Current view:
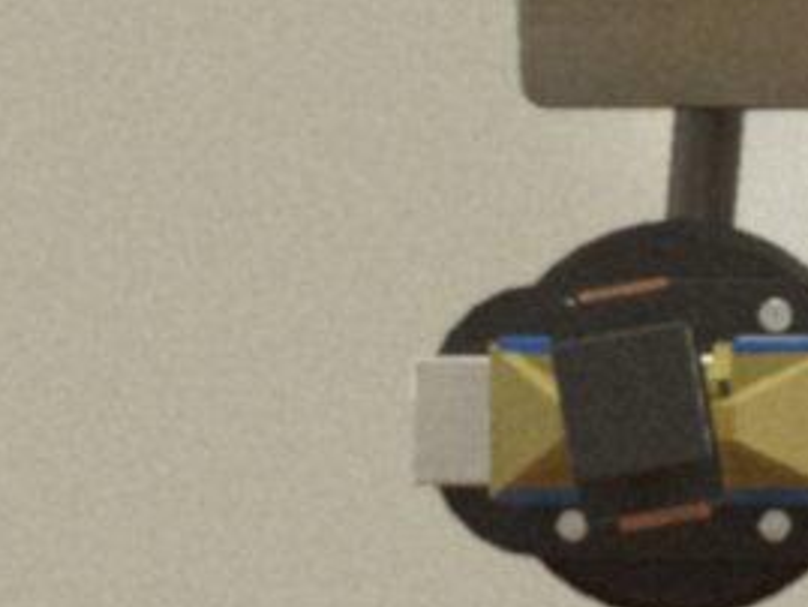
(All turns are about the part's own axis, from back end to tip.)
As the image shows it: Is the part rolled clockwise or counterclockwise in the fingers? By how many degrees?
10° counterclockwise
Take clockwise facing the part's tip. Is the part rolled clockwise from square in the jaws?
no
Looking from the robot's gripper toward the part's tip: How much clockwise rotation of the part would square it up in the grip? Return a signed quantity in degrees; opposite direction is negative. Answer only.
-10
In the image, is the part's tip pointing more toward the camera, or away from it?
toward
